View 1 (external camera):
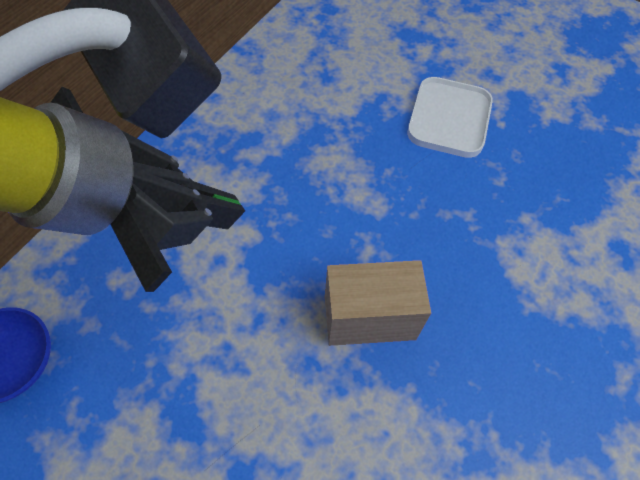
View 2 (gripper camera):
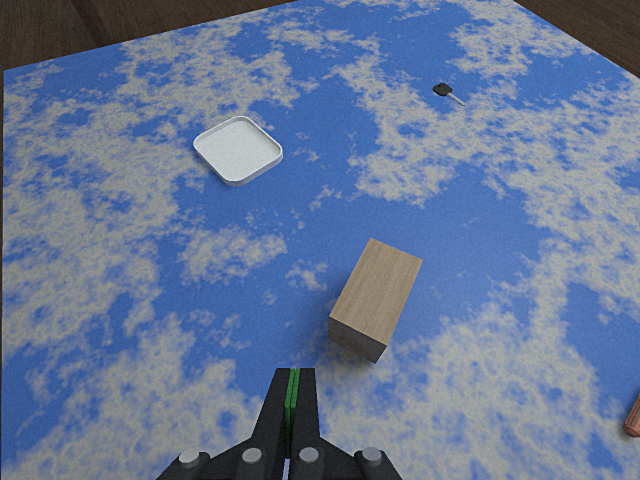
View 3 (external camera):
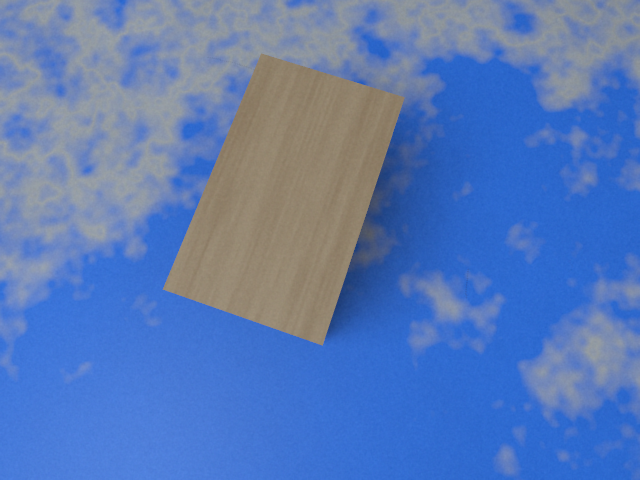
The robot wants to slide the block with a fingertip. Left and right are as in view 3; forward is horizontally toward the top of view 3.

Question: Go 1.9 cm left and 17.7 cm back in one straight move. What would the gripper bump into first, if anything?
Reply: Nothing
